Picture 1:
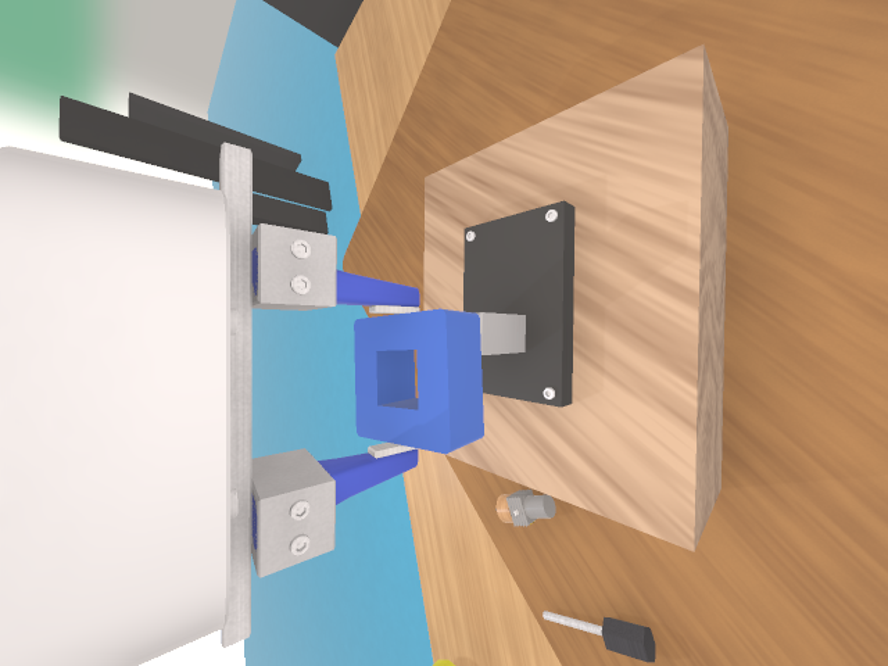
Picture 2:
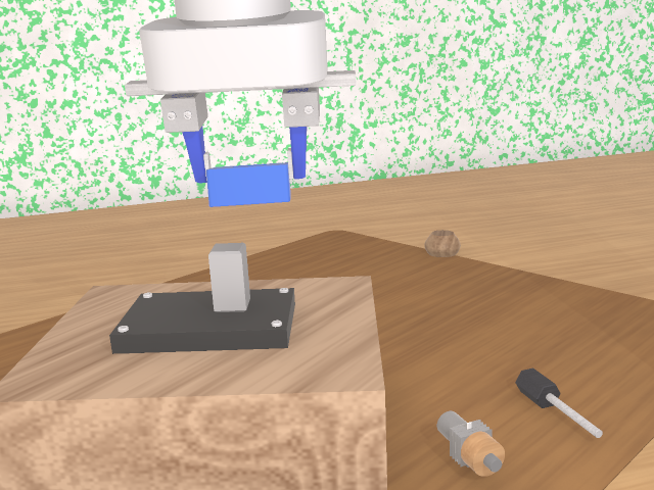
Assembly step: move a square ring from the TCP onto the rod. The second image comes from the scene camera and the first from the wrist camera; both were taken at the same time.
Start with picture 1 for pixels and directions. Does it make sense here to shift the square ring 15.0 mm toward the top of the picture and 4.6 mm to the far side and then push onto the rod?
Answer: Not yet. Swing the square ring's back end 8 degrees to the far side, pivoting on its leading end. Roll it 4 degrees clockwise, as seen from its back end. Then make that move, and push it straight on.

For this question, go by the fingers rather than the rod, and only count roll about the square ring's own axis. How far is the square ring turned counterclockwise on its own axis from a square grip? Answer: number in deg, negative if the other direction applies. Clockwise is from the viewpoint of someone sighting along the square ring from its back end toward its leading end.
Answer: 4

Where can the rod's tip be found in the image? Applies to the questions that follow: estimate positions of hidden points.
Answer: (464, 333)

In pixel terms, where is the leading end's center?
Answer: (433, 374)

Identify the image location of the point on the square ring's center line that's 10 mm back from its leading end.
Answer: (414, 376)

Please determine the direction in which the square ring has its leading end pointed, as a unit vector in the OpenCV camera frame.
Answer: [0.61, 0.02, 0.80]

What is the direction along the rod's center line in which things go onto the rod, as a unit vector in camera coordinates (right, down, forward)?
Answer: [0.72, 0.00, 0.70]

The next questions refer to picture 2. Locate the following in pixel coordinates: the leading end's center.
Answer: (252, 201)

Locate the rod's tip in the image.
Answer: (227, 247)

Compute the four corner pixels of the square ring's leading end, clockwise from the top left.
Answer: (208, 207), (217, 200), (290, 195), (290, 201)

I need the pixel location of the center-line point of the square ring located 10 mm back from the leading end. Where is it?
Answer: (250, 182)

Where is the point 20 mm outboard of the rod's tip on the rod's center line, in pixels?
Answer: (223, 210)

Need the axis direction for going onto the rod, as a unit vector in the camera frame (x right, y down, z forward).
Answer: [0.05, 0.95, 0.30]

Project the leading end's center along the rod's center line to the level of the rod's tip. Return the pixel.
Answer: (255, 242)

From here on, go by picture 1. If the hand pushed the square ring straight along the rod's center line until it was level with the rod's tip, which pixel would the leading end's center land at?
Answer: (475, 369)

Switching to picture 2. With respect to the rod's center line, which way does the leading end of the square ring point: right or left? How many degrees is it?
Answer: 0 degrees

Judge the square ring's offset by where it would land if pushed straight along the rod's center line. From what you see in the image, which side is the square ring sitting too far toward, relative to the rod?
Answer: The right

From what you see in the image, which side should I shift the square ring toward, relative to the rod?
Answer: The left
